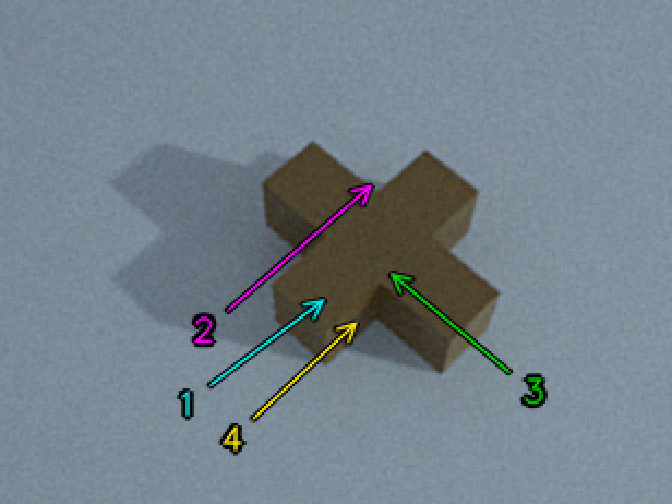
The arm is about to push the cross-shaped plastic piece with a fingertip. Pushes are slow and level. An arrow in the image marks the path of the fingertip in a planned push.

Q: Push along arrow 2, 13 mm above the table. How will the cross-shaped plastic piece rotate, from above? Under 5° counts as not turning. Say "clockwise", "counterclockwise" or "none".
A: clockwise
